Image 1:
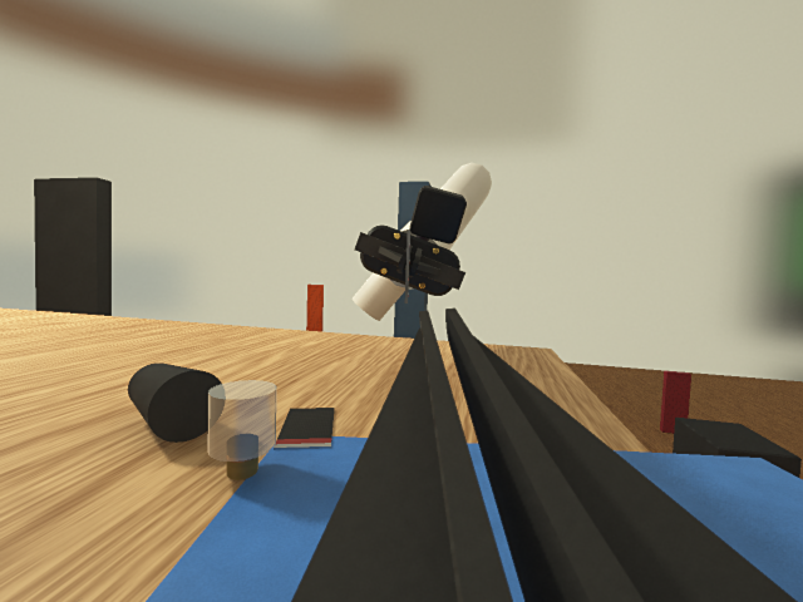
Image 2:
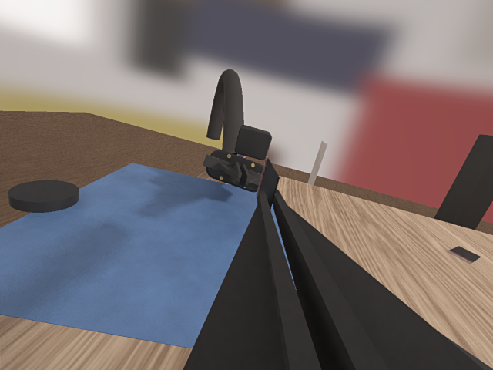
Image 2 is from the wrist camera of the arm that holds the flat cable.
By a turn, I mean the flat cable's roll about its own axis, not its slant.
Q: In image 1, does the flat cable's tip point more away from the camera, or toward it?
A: Toward

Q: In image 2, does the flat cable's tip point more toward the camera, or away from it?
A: Away

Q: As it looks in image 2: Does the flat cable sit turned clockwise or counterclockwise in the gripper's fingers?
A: Clockwise
